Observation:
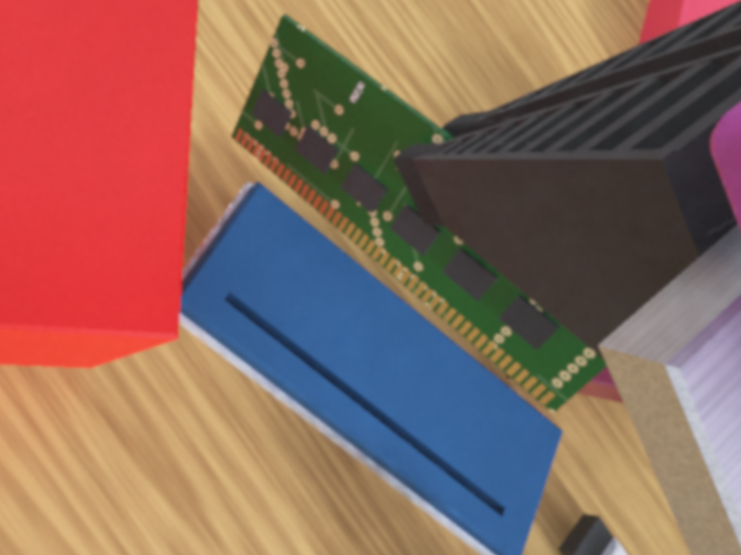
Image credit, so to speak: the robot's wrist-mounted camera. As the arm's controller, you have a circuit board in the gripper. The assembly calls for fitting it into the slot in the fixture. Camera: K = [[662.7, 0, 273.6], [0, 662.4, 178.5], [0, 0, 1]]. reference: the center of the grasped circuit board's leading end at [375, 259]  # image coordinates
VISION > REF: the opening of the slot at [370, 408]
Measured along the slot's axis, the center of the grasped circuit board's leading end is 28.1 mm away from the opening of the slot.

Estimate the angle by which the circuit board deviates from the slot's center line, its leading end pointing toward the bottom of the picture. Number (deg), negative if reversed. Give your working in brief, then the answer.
Leading end at [375, 259]
10 mm back along its center line: [396, 228]
If it were straight, that would be at [401, 250]
The difference has a component of 23.5 px toward the top of the picture
At about 4.7 px/mm, that's 23.5 / 4.7 = 5.0 mm
Its back end leans asin(5.0 / 10) = 30° that way, so its leading end points toward the bottom of the picture
Answer: 30
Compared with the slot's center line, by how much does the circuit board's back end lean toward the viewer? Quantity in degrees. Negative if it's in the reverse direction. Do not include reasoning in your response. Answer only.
-8
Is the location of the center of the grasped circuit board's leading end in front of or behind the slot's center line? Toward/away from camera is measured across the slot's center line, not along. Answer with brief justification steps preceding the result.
Leading end at [375, 259], slot at [370, 408]
Gap along the axis ≈ 28.1 mm
Pushed straight in, it lands at [318, 280]
Its miss has a component of 27.8 px toward the viewer
Scale that way ≈ 3.39 px/mm
Offset = 27.8 / 3.39 = 8.2 mm
Answer: In front
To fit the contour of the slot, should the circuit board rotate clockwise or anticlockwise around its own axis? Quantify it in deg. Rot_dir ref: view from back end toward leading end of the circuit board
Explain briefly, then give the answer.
Across its leading end, its midline runs from [239, 142] to [543, 403]
Matched to the slot, that would run from [204, 164] to [554, 358]
So it's rolled about 20° clockwise
Answer: 20° anticlockwise
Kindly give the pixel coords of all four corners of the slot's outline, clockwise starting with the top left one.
[234, 295], [501, 504], [498, 513], [228, 303]
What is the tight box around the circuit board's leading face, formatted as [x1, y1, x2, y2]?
[236, 141, 545, 405]
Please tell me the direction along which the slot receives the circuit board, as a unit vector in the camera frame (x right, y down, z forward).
[-0.40, 0.30, 0.87]
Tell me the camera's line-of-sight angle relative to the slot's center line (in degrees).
31
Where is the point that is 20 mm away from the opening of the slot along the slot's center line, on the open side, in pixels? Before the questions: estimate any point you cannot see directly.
[417, 408]
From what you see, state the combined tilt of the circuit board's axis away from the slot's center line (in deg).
31
